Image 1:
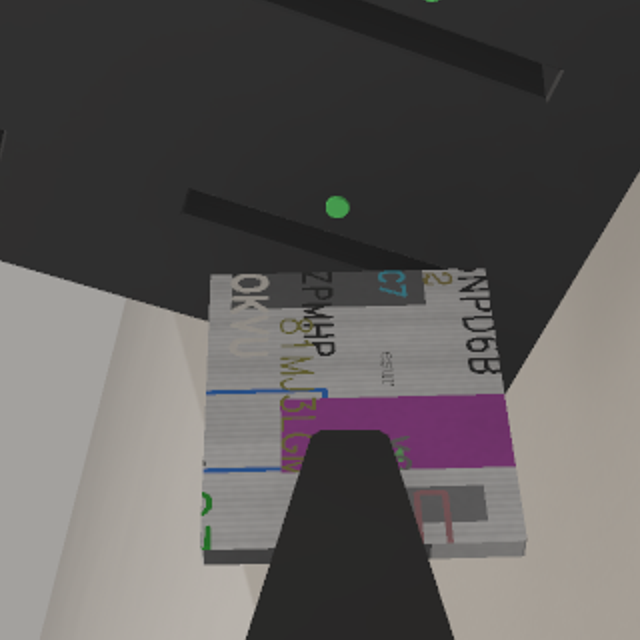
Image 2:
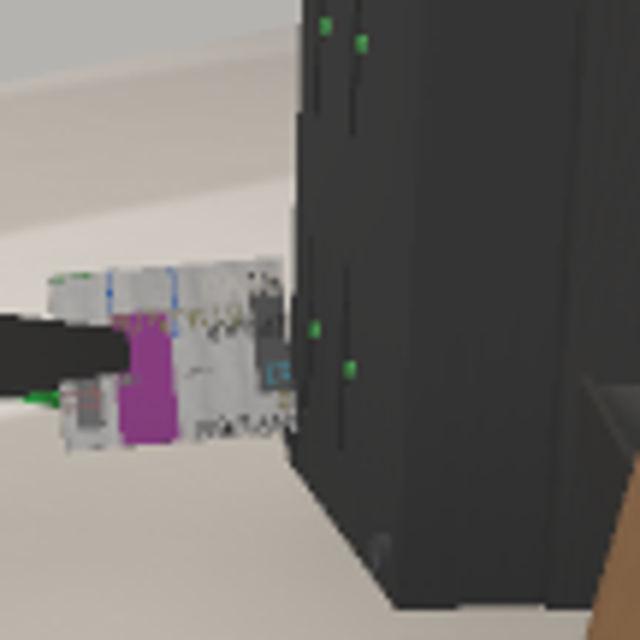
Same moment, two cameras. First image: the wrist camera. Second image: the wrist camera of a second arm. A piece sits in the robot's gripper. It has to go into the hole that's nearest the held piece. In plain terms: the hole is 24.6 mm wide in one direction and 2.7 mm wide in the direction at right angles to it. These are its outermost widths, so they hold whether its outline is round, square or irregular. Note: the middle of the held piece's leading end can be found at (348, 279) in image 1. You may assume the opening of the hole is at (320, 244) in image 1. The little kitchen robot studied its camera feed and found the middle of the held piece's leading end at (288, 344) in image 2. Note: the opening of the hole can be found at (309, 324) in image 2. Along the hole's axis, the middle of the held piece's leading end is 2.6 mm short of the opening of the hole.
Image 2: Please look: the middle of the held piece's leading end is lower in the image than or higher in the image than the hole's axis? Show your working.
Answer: Leading end at (288, 344), hole at (309, 324)
Gap along the axis ≈ 2.6 mm
Pushed straight in, it lands at (306, 344)
Its miss has a component of 19.6 px down in the image
Scale that way ≈ 7.3 px/mm
Offset = 19.6 / 7.3 = 2.7 mm
Final answer: lower
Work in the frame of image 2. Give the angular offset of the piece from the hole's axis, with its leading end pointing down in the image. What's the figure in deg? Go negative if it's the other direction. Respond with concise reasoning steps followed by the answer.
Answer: Leading end at (288, 344)
20 mm back along its center line: (144, 356)
If it were straight, that would be at (143, 347)
The difference has a component of 9.4 px down in the image
At about 7.34 px/mm, that's 9.4 / 7.34 = 1.3 mm
Its back end leans asin(1.3 / 20) = 4° that way, so its leading end points up in the image
Final answer: -4
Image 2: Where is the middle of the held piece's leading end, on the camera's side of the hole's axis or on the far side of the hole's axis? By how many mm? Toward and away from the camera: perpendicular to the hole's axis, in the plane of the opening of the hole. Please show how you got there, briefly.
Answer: Image 2: leading end at (288, 344), hole at (309, 324)
Image 1: leading end at (348, 279), hole at (320, 244)
Let g be the gap along the axis, d the offset away from image 2's camera, and s the offset downward in image 2
s ≈ 2.7 mm
In image 2 it looks 2.9 mm out along the axis: 0.98 g + 0.21 d = 2.9
In image 1 it looks 2.9 mm out along the axis: 0.6 g + 0.8 d + 0.04 s = 2.9
Solving: g = 2.6 mm, d = 1.5 mm
Final answer: 1.5 mm to the far side
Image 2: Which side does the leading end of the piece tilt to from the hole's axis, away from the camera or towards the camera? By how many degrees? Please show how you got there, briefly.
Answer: If it were straight, the piece would be seen about 79° from end-on
It's seen about 78° from end-on
Its back end leans 79 - 78 = 1° towards the camera, so its leading end points away from the camera
Final answer: 1° away
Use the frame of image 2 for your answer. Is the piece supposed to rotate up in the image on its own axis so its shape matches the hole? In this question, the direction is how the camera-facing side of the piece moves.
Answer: no
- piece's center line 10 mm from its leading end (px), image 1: (352, 355)
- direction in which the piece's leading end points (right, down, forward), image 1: [-0.04, -0.74, 0.67]
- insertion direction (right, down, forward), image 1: [0.03, -0.74, 0.67]
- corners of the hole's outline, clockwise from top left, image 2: (310, 234), (314, 237), (307, 413), (304, 409)
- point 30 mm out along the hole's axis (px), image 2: (91, 328)
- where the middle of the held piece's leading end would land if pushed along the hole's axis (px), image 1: (348, 261)
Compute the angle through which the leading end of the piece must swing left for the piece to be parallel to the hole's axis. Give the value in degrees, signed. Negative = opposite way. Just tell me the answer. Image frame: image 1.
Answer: -4
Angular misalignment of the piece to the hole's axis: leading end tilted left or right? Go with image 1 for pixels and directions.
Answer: left
